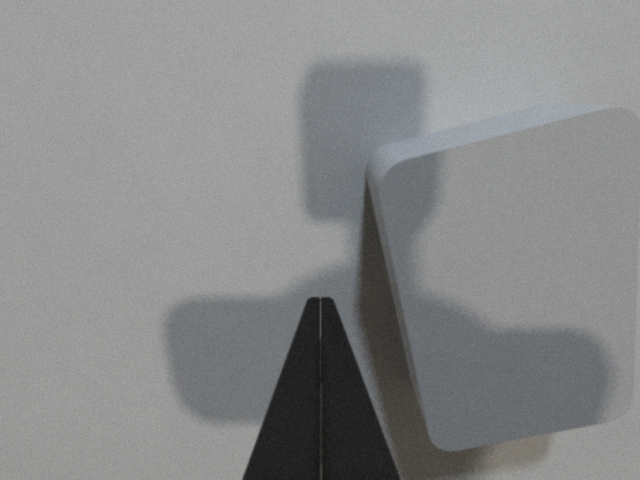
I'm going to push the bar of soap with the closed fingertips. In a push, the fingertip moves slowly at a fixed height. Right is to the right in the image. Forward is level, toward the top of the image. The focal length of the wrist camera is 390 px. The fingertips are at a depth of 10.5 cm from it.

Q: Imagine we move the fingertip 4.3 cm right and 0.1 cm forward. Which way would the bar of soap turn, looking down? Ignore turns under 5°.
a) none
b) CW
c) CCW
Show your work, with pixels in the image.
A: The push goes from (320, 304) to (479, 302).
In the image, it goes mostly right.
The center of mass is at (497, 285).
The push's line passes below the center of mass.
Pushing right, below the center of mass, turns it counterclockwise.
Answer: c

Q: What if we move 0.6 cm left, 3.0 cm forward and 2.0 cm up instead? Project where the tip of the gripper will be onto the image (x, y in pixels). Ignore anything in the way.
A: (289, 221)

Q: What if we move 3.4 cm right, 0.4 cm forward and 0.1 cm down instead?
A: (445, 291)
